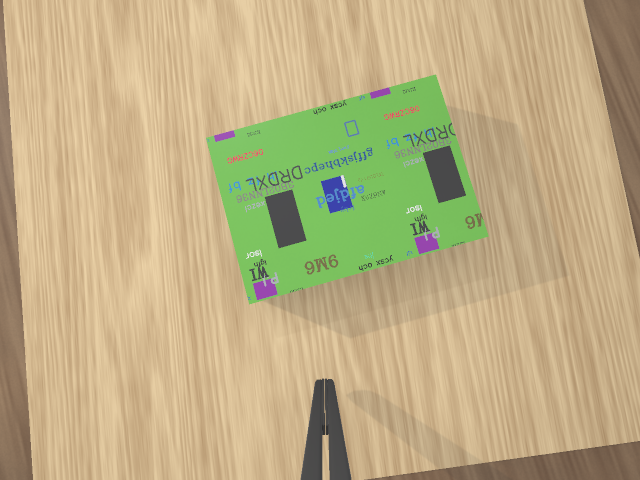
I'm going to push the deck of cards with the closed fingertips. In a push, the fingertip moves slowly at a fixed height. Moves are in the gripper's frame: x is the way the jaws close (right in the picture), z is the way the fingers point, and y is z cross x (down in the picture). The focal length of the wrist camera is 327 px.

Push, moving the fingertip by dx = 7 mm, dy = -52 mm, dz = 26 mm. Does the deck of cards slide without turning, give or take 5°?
Yes.

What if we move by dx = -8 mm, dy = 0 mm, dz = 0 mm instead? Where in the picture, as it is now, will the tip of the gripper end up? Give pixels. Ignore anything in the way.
[304, 383]

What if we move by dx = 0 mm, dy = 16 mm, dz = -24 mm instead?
[325, 469]

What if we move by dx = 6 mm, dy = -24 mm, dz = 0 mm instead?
[341, 332]
